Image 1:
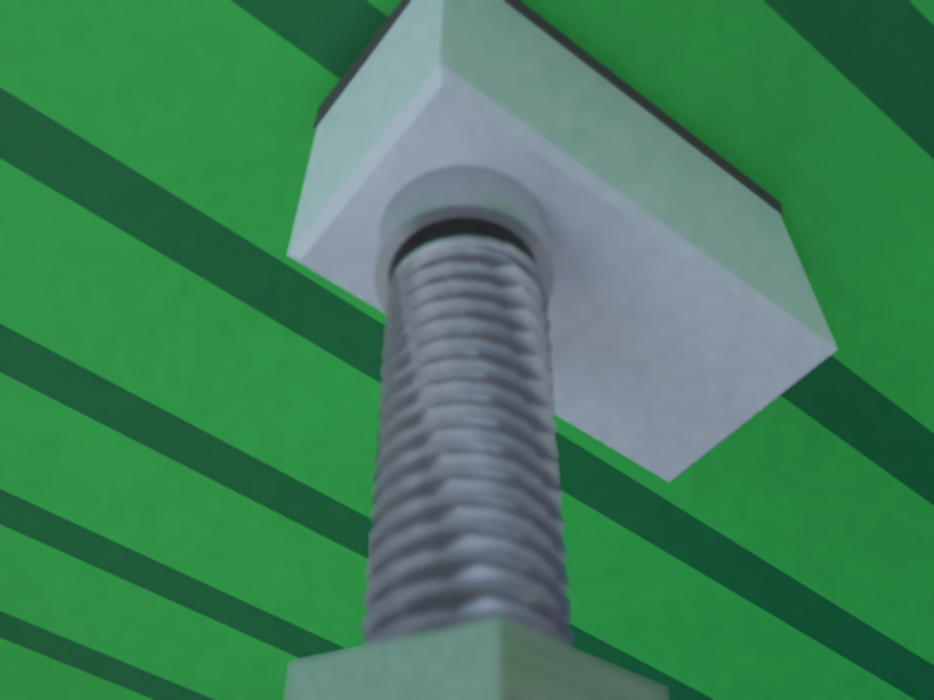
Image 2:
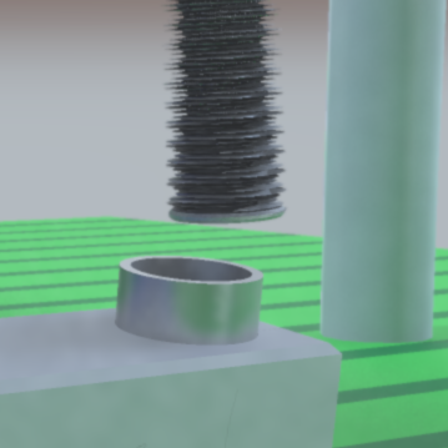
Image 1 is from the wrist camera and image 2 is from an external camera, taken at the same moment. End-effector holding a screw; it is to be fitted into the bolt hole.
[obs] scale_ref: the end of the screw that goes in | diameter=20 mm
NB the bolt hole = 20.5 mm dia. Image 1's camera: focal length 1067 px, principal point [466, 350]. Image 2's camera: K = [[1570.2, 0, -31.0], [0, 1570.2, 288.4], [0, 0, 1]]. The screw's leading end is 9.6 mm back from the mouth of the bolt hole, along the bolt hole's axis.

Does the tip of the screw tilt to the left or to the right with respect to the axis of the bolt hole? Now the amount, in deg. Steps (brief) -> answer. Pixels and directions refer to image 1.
Tip at [467, 292]
50 mm back along its center line: [466, 662]
If it were straight, that would be at [466, 626]
The difference has a component of 0.2 px to the left
At about 11.18 px/mm, that's 0.2 / 11.18 = 0.0 mm
Its tail end leans asin(0.0 / 50) = 0° that way
=> 0°
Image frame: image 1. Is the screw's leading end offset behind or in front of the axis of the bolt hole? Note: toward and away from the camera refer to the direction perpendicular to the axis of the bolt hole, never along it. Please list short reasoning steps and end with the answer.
Image 1: tip at [467, 292], bolt hole at [464, 282]
Image 2: tip at [226, 216], bolt hole at [191, 269]
Let g be the gap along the axis, d the offset away from image 1's camera, and s the offset to the right in image 1
s ≈ 0.4 mm
In image 1 it looks 1.2 mm out along the axis: 0.58 g + 0.82 d = 1.2
In image 2 it looks 9.2 mm out along the axis: 0.98 g + 0.04 d - 0.18 s = 9.2
Solving: g = 9.7 mm, d = -5.4 mm
=> In front
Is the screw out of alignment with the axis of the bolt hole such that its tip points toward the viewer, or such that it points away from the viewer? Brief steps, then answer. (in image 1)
Tip at [467, 292]
50 mm back along its center line: [466, 662]
If it were straight, that would be at [466, 626]
The difference has a component of 39.4 px away from the viewer
At about 6.76 px/mm, that's 39.4 / 6.76 = 5.8 mm
Its tail end leans asin(5.8 / 50) = 7° that way, so its tip points toward the viewer
=> Toward
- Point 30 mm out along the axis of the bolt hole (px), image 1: [463, 436]
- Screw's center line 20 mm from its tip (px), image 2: [223, 95]
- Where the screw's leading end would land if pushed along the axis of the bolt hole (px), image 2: [221, 273]
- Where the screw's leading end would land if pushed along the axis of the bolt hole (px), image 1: [467, 249]
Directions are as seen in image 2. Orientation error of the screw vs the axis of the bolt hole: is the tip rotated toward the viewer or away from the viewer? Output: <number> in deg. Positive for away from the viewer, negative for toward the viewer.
-1
